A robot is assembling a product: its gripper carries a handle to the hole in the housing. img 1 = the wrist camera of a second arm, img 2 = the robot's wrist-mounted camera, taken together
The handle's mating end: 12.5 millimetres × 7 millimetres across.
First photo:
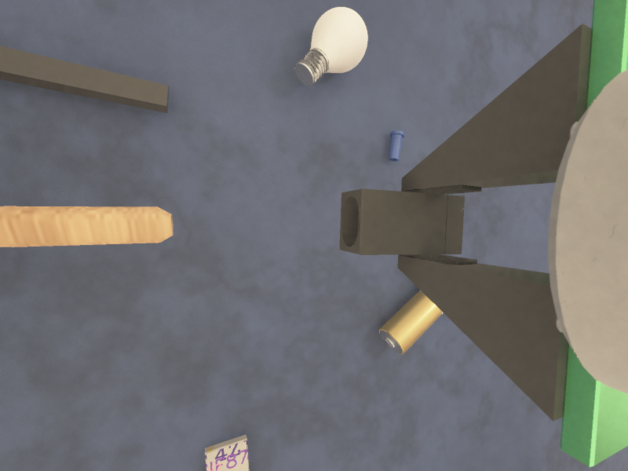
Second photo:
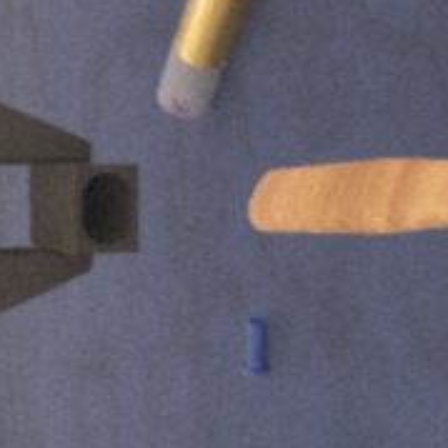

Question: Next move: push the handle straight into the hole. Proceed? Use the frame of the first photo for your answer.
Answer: No. Swing the handle's rear end 2° up in the image, pivoting on its leading end. Roll it 27° counterclockwise, as seen from its rear end. Move the handle 2.9 mm up in the image and 11.9 mm closer to the camera. Then slide it straight in.
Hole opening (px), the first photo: x=349, y=221
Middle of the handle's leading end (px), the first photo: x=172, y=224
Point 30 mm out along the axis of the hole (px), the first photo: x=268, y=218
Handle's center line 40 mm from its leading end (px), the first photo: x=22, y=226
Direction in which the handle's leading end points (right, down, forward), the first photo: [0.94, -0.02, 0.33]
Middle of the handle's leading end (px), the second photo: x=261, y=200
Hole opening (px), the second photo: x=107, y=208
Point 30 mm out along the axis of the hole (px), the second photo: x=150, y=212
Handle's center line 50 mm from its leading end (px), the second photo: x=414, y=194
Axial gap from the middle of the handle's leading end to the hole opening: 60.1 mm
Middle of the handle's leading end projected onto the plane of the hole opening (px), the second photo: x=151, y=195
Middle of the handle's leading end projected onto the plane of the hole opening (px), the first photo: x=336, y=228
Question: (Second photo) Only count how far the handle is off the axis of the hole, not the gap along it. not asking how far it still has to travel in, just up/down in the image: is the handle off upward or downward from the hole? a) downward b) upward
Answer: b
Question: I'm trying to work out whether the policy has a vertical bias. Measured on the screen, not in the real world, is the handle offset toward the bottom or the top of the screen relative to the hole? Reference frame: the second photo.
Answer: Top
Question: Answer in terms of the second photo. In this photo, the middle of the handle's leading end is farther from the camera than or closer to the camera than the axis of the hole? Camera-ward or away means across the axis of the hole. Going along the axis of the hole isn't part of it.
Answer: Farther
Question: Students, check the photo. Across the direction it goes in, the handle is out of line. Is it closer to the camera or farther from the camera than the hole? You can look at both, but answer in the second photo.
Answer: Farther
